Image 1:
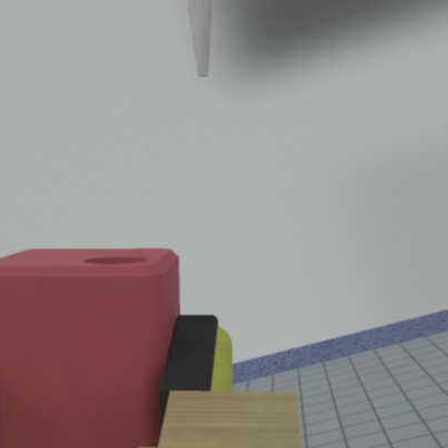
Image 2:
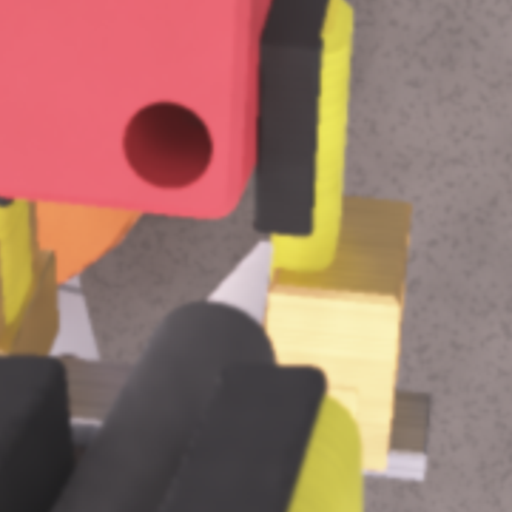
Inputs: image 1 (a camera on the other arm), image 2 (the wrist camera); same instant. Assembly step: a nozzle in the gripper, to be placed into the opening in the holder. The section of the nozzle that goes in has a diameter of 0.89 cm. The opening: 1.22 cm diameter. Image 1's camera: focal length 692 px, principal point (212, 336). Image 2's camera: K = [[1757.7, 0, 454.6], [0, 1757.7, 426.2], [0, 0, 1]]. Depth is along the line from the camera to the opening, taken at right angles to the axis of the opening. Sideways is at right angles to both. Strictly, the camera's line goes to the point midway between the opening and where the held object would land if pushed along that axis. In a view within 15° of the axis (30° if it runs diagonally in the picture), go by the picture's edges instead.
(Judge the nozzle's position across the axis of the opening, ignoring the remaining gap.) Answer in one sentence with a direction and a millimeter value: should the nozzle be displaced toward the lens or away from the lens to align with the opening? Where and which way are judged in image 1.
It should be displaced 3.8 mm away from the lens.
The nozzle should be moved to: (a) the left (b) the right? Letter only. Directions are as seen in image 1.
a
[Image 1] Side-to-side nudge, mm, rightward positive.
-16.7 mm
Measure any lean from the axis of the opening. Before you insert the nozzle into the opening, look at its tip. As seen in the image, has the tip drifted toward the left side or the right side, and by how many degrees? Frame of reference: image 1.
The right side, 3 degrees
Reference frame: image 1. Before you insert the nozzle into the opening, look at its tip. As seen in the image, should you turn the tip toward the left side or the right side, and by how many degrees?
The left side, 3 degrees
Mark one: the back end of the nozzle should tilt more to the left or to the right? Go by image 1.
right
